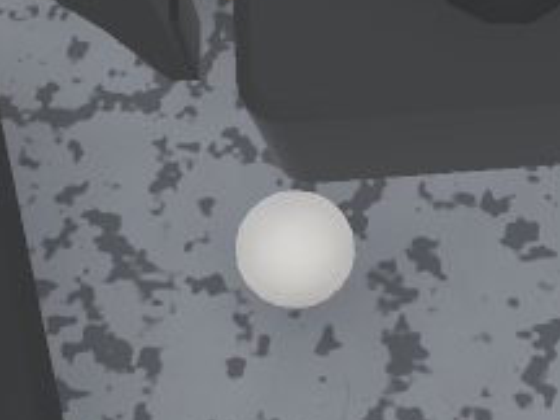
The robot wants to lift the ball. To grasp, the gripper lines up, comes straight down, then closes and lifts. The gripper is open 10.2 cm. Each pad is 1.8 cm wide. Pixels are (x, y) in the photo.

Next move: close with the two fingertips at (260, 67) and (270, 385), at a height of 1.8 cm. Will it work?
Yes.
